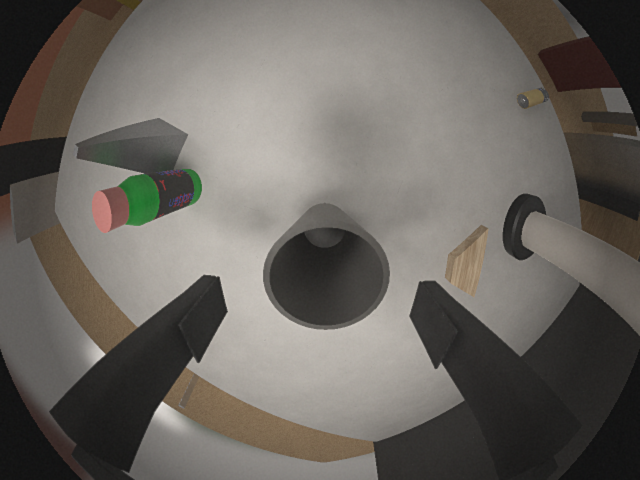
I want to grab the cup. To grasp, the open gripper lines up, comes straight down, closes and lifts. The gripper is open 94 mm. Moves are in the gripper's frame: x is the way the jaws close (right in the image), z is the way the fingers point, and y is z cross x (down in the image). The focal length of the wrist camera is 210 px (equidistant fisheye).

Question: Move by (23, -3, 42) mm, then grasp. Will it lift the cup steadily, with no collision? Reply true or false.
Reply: false

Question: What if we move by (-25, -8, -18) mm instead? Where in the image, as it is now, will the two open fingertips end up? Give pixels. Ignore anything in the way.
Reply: (160, 294) and (376, 311)

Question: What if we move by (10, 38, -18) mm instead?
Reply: (247, 373) and (421, 371)
